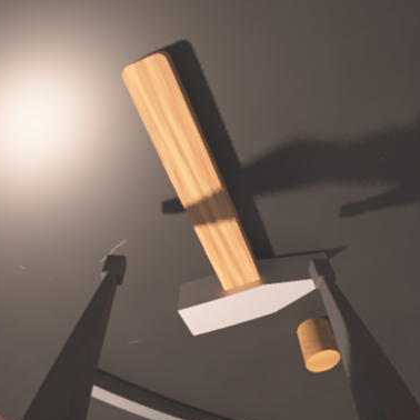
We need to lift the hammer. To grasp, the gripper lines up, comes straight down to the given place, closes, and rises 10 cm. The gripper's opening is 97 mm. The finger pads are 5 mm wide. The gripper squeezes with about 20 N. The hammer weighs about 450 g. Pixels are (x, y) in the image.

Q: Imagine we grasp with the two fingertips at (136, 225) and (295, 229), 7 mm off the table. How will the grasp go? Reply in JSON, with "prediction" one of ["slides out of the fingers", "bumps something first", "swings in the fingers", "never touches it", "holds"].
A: {"prediction": "swings in the fingers"}
